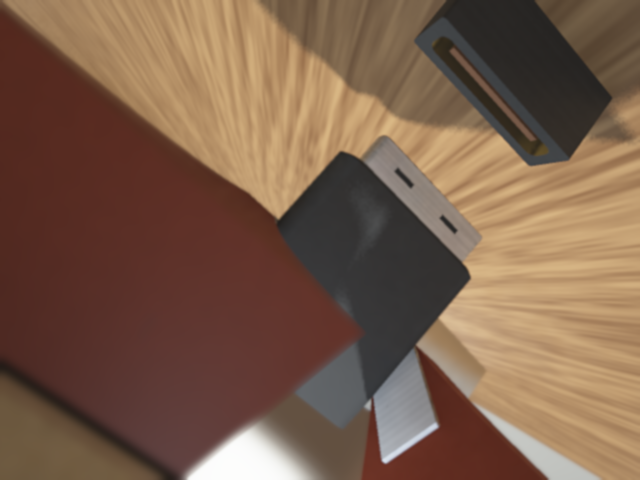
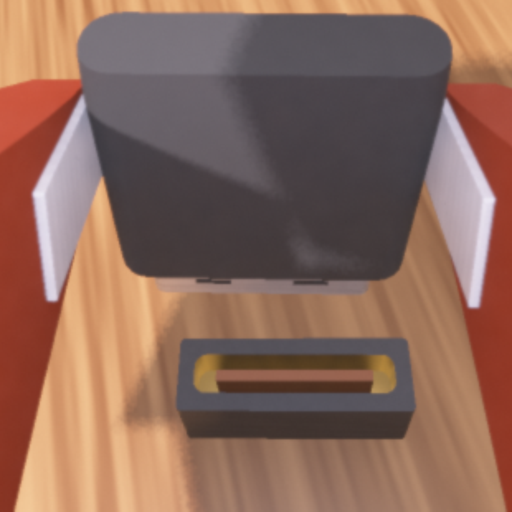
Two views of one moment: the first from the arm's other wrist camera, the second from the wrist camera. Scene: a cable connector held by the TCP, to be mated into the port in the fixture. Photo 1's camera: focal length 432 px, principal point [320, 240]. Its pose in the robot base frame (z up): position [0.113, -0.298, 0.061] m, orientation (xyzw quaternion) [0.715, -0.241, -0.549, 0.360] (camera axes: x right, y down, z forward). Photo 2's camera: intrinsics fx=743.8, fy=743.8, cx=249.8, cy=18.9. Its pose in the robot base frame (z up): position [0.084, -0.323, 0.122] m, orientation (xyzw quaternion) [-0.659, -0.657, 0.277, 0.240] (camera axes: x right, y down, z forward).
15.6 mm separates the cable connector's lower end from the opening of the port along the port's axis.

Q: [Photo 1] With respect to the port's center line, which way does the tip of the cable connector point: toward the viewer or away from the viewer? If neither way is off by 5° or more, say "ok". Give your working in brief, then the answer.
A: Tip at [432, 188]
20 mm back along its center line: [359, 272]
If it were straight, that would be at [365, 276]
The difference has a component of 0.7 px away from the viewer
At about 0.78 px/mm, that's 0.7 / 0.78 = 0.9 mm
Its back end leans asin(0.9 / 20) = 3° that way, so its tip points toward the viewer
=> ok
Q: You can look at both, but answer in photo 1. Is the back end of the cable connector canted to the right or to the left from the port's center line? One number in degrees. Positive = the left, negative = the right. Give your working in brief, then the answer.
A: Tip at [432, 188]
20 mm back along its center line: [359, 272]
If it were straight, that would be at [365, 276]
The difference has a component of 7.4 px to the left
At about 5.79 px/mm, that's 7.4 / 5.79 = 1.3 mm
Its back end leans asin(1.3 / 20) = 4° that way, so its tip points to the right
=> 4
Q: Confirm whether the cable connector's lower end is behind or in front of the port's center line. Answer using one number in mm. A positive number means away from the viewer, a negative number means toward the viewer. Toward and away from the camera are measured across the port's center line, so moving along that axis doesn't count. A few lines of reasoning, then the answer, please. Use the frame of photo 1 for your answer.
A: Photo 1: tip at [432, 188], port at [491, 100]
Photo 2: tip at [262, 277], port at [294, 373]
Let g be the gap along the axis, d the offset away from photo 1's camera, and s the offset to the right in photo 1
s ≈ 1.1 mm
In photo 1 it looks 17.1 mm out along the axis: 0.83 g + 0.56 d = 17.1
In photo 2 it looks 11.0 mm out along the axis: 0.3 g + 0.88 d - 0.36 s = 11.0
Solving: g = 15.4 mm, d = 7.7 mm
=> 7.7
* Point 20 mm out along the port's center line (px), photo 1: [422, 191]
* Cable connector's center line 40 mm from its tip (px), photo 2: [263, 60]
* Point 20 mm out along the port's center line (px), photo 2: [292, 316]
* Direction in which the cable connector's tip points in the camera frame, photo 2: [0.01, 0.73, 0.69]
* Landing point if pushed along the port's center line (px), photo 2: [266, 324]
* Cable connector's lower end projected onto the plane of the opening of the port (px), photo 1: [480, 124]
